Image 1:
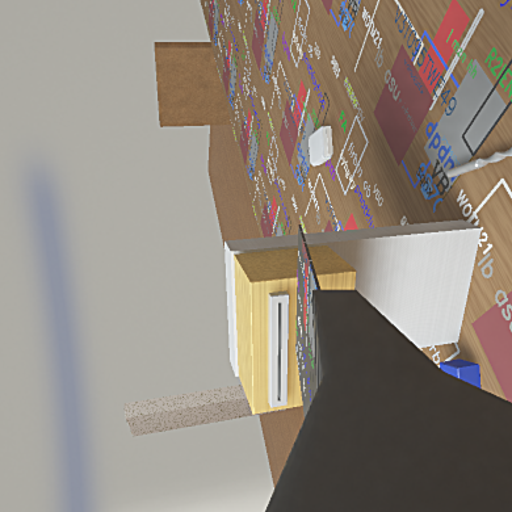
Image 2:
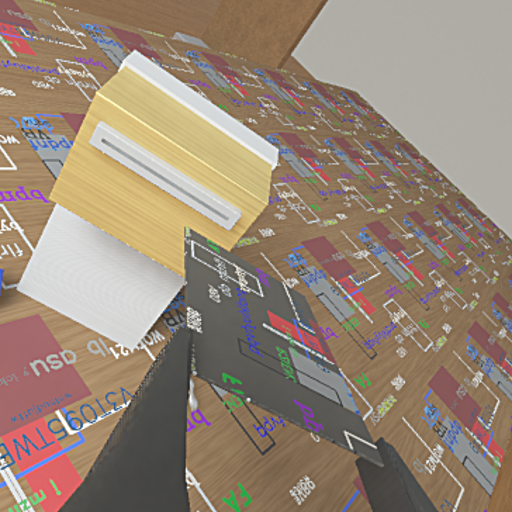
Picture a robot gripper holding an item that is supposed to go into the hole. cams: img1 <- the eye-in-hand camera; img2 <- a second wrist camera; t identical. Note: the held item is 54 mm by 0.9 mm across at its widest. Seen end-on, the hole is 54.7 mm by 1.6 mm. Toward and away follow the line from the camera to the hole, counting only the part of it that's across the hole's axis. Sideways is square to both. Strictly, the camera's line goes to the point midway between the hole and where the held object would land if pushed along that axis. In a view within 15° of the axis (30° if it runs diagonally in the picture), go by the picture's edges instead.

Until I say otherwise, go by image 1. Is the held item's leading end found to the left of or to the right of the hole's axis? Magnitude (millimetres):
22 mm right
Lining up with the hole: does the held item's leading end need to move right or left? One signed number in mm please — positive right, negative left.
-22
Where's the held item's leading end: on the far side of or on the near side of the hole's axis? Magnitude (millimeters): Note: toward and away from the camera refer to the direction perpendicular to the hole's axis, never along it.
33 mm to the near side
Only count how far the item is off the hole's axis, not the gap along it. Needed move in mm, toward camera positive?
-33 mm
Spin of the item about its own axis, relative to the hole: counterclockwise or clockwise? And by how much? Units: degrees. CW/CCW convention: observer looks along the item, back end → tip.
0.5 degrees clockwise
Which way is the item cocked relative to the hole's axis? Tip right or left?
right
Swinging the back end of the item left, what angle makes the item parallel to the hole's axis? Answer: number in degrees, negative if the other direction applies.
-11.2
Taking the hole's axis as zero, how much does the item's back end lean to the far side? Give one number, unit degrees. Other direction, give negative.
-10.3
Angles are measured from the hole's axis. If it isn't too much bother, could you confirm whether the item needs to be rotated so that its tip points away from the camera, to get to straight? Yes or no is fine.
No
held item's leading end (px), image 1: [298, 289]
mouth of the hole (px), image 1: [279, 354]
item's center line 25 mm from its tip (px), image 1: [302, 315]
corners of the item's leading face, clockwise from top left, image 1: [298, 227], [300, 227], [297, 345], [295, 345]
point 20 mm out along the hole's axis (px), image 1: [292, 378]
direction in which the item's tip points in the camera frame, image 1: [0.01, -0.38, 0.92]
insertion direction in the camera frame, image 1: [-0.25, -0.42, 0.87]
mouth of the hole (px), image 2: [167, 181]
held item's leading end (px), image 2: [246, 263]
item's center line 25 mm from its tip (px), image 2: [255, 293]
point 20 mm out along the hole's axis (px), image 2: [154, 206]
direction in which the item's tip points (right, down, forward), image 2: [-0.05, -0.46, 0.88]
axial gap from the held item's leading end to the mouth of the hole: 15 mm
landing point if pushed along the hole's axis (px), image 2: [250, 241]
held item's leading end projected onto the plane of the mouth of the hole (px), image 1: [286, 275]
